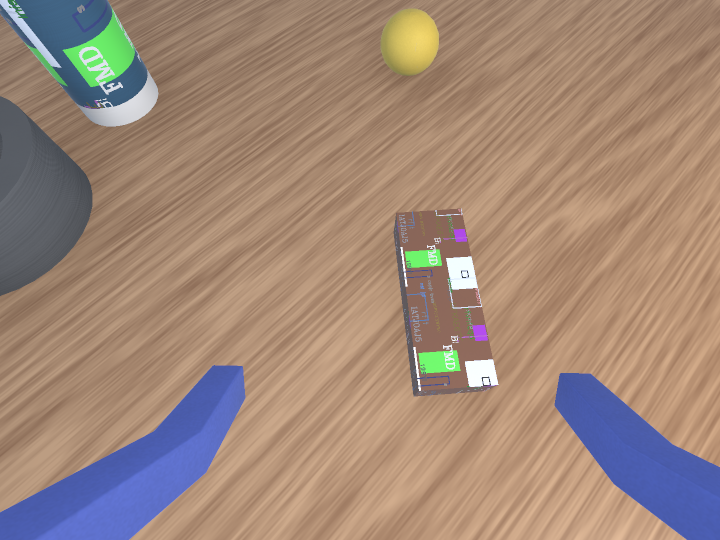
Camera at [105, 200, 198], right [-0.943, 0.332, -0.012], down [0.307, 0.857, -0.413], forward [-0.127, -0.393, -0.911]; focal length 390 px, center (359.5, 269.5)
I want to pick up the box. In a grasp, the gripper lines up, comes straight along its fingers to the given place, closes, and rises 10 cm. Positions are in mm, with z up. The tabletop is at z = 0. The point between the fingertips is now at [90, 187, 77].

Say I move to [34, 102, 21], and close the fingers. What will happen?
It's held firmly, and lifts cleanly.
